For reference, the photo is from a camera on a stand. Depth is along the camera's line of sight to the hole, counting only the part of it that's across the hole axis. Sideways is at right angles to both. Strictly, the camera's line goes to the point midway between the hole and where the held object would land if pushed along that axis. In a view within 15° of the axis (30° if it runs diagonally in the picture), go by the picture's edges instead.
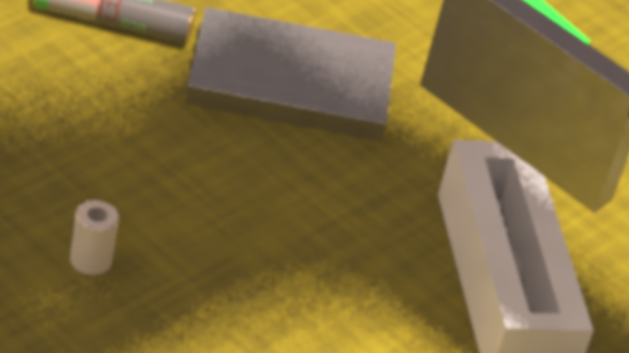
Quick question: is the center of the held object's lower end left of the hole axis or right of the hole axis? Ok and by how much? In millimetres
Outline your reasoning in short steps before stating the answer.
Leading end at [513, 142], hole at [521, 232]
Gap along the axis ≈ 29.3 mm
Pushed straight in, it lands at [485, 232]
Its miss has a component of 33.7 px left
Scale that way ≈ 4.23 px/mm
Offset = 33.7 / 4.23 = 8.0 mm
Final answer: 8.0 mm left

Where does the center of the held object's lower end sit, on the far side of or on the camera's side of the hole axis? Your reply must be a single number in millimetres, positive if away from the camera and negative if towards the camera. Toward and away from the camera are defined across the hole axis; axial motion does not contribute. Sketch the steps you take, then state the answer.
Leading end at [513, 142], hole at [521, 232]
Gap along the axis ≈ 29.3 mm
Pushed straight in, it lands at [485, 232]
Its miss has a component of 10.1 px towards the camera
Scale that way ≈ 2.73 px/mm
Offset = 10.1 / 2.73 = 3.7 mm
Final answer: -3.7

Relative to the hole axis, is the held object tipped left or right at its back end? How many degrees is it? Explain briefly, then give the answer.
Leading end at [513, 142]
30 mm back along its center line: [544, 45]
If it were straight, that would be at [543, 43]
The difference has a component of 1.7 px right
At about 4.55 px/mm, that's 1.7 / 4.55 = 0.4 mm
Its back end leans asin(0.4 / 30) = 1° that way, so its leading end points left
Final answer: 1 degree right

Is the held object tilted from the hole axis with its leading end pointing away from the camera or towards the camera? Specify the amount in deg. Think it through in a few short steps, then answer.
Leading end at [513, 142]
30 mm back along its center line: [544, 45]
If it were straight, that would be at [543, 43]
The difference has a component of 2.1 px towards the camera
At about 2.66 px/mm, that's 2.1 / 2.66 = 0.8 mm
Its back end leans asin(0.8 / 30) = 2° that way, so its leading end points away from the camera
Final answer: 2 degrees away

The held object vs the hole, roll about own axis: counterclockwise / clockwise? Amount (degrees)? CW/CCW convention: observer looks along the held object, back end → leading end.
39 degrees counterclockwise

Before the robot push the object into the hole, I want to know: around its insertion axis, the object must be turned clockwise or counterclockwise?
Clockwise
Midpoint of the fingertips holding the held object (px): [544, 46]
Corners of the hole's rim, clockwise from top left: [484, 157], [513, 158], [560, 313], [529, 312]
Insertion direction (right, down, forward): [-0.08, 0.75, 0.65]
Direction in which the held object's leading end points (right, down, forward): [-0.08, 0.74, 0.67]
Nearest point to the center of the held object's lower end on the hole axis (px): [549, 142]
